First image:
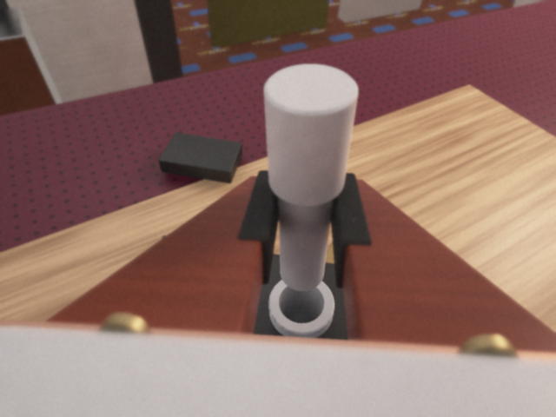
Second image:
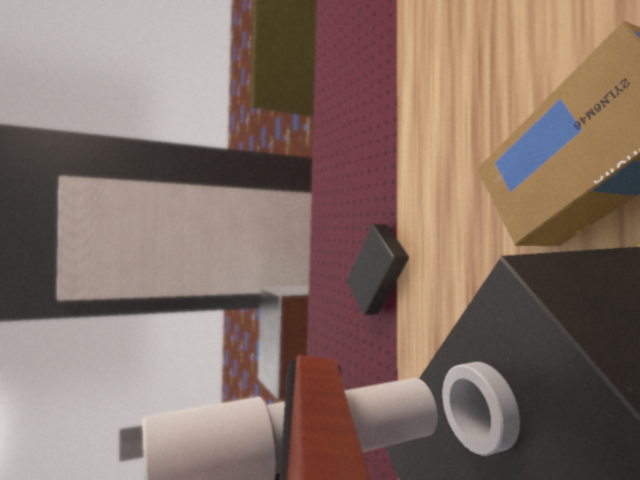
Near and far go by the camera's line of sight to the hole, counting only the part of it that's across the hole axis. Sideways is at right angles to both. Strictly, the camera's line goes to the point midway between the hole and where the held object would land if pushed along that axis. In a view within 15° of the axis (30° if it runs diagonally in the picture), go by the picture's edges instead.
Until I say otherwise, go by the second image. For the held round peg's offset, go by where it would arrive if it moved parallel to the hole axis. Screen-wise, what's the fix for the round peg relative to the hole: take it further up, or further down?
Take it further down on the screen.

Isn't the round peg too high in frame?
Yes

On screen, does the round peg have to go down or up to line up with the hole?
Down

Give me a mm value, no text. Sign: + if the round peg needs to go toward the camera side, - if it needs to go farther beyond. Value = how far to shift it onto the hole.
2

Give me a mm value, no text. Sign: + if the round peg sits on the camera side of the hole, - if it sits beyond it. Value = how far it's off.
-2

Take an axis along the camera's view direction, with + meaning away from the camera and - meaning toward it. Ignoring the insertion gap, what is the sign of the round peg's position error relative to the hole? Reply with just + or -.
+
